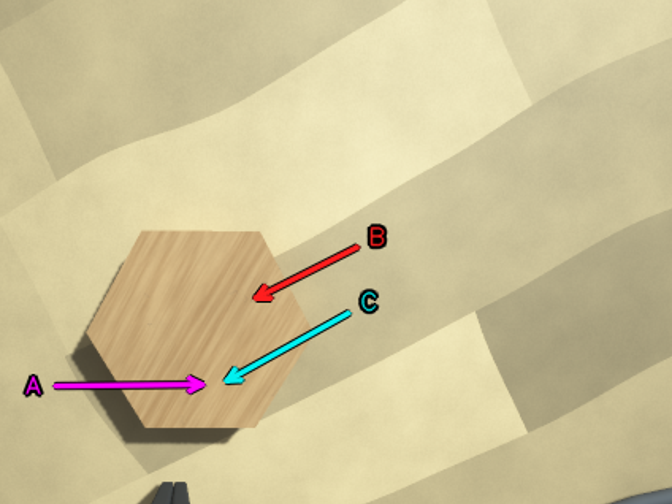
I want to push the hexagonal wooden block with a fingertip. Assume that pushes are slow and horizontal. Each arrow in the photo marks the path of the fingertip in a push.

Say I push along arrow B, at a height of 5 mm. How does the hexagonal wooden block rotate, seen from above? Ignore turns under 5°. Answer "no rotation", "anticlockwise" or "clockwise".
no rotation
